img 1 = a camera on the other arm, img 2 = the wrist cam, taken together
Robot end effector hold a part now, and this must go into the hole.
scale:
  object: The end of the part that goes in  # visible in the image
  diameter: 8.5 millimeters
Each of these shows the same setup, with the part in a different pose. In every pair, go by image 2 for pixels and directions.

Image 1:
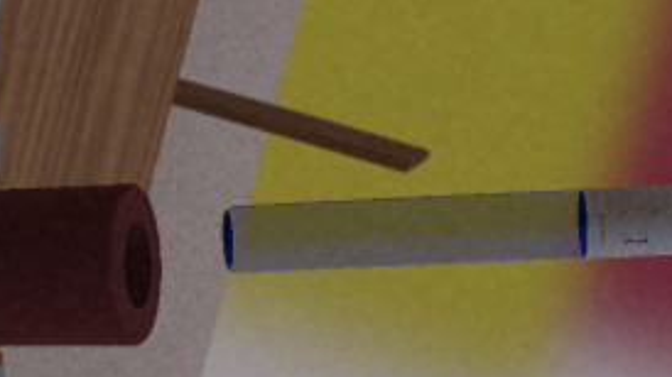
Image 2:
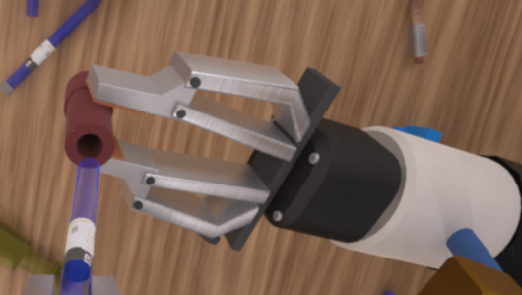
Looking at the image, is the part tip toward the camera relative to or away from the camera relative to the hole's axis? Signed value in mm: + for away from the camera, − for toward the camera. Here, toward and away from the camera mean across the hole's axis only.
3
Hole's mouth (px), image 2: (89, 146)

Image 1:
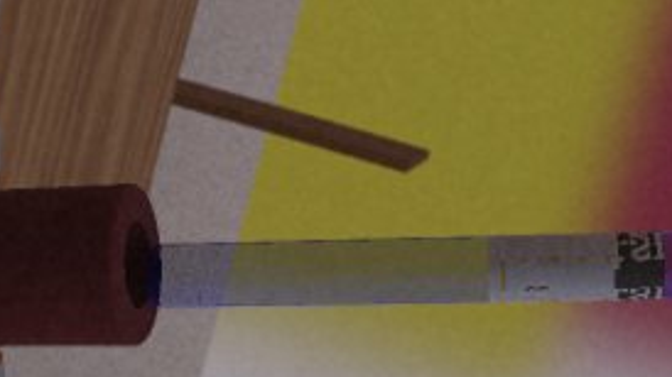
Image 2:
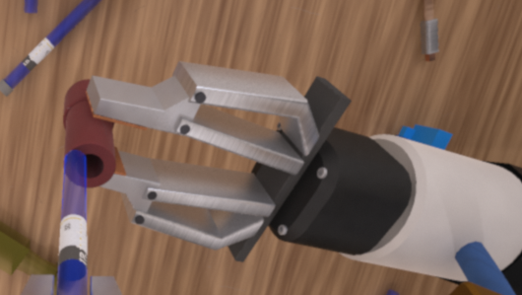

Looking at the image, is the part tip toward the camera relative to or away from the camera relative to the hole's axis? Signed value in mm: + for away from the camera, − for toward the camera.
-4
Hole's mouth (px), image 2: (89, 166)

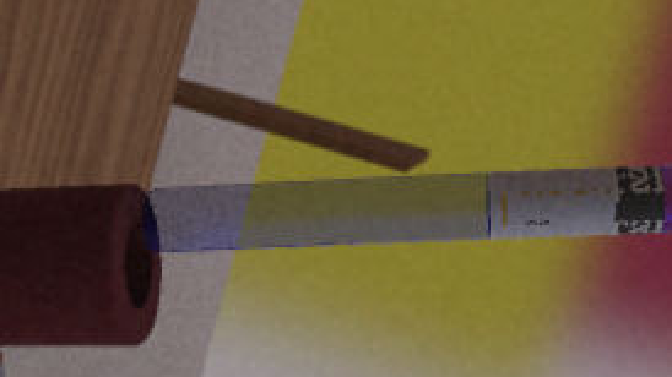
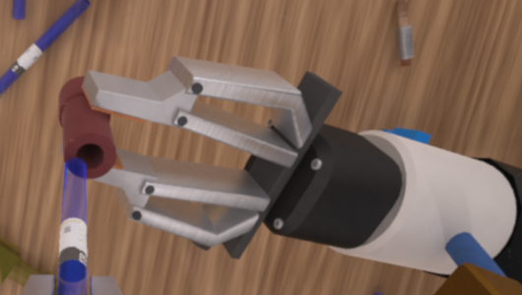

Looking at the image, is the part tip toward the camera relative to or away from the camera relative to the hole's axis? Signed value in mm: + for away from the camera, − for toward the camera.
3
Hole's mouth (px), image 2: (90, 156)

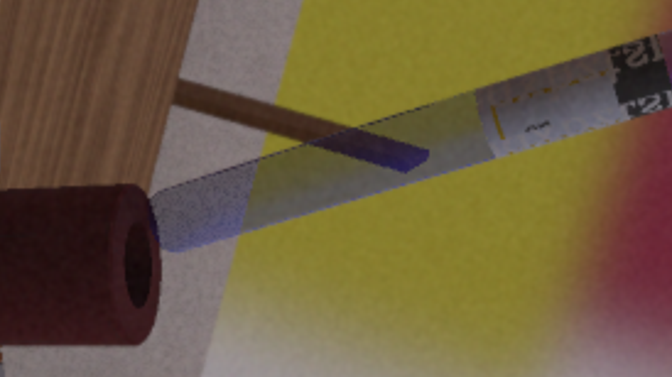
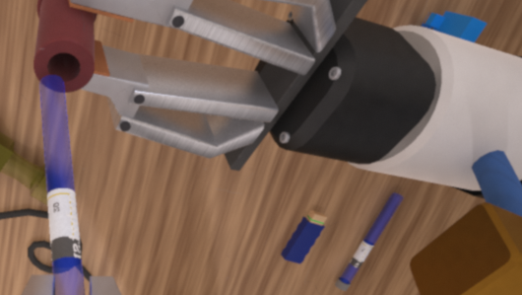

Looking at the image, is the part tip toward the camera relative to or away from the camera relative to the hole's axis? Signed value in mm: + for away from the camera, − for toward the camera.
5
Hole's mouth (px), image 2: (63, 67)

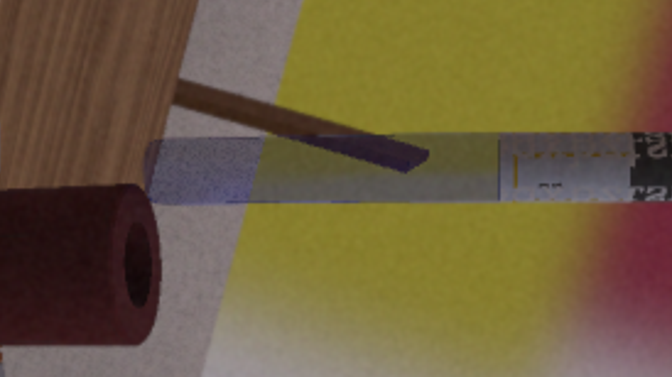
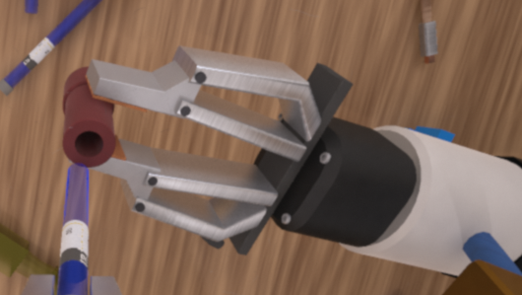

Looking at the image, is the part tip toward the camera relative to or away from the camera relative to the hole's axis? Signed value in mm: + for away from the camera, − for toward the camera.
11
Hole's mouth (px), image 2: (89, 144)

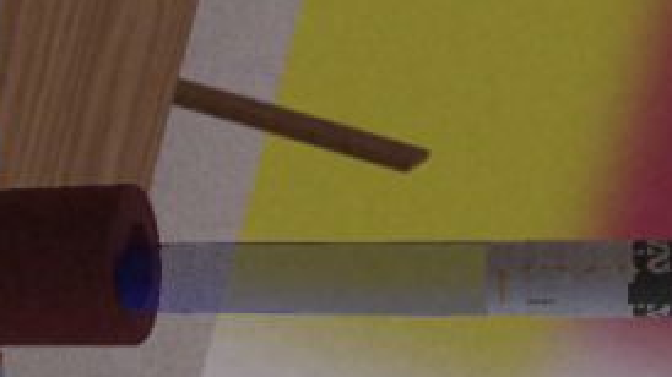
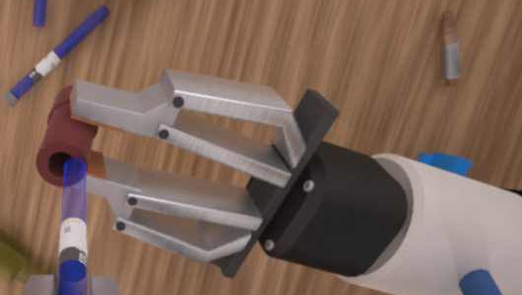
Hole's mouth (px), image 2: (61, 164)
